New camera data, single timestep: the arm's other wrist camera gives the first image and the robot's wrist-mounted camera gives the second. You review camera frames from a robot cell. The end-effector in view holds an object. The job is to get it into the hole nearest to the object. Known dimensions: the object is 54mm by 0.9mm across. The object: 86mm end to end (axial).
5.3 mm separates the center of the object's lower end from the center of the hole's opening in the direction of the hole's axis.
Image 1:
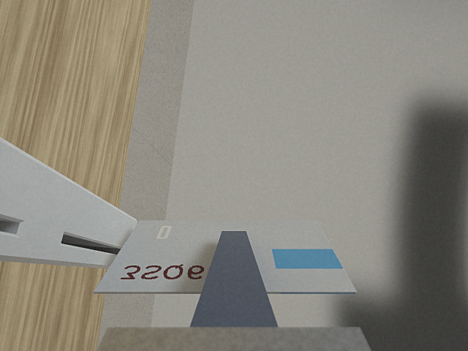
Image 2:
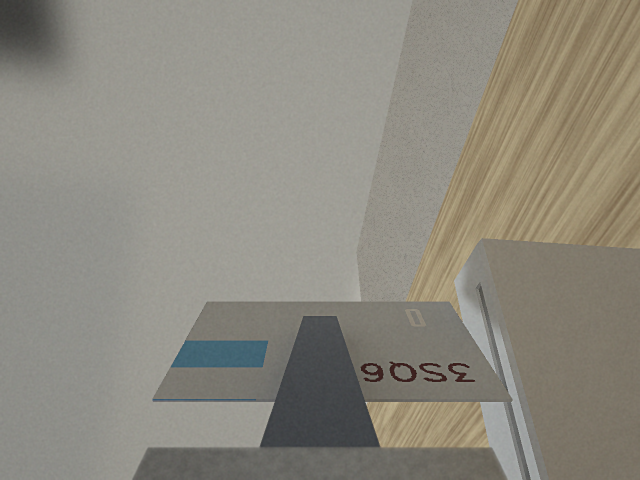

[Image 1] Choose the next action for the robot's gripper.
Swing the object's back end 6 degrees toward the bottom of the picture, pivoting on its tip. Turn it 35 degrees clockwise, as seen from its back end. Shift the object 8.4 mm to the near side. Then guide it straight in.
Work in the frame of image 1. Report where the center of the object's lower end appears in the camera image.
(120, 250)
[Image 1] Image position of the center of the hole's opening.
(99, 247)
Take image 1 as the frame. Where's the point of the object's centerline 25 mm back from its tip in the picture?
(182, 250)
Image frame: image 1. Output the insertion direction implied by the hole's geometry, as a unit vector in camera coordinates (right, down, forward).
[-1.00, -0.10, 0.03]
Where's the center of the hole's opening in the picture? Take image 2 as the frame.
(499, 370)
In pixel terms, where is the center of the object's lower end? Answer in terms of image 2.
(475, 342)
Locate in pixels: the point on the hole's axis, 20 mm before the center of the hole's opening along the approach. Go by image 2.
(430, 367)
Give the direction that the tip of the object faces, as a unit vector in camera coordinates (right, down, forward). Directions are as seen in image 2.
[1.00, 0.00, 0.00]
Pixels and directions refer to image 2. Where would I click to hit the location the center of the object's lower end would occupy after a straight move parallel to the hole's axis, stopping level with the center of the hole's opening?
(492, 342)
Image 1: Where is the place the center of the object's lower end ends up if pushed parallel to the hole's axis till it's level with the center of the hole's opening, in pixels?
(107, 248)
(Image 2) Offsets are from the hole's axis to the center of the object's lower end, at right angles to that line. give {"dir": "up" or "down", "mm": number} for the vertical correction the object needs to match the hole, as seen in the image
{"dir": "down", "mm": 7.6}
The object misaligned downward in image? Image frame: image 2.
No
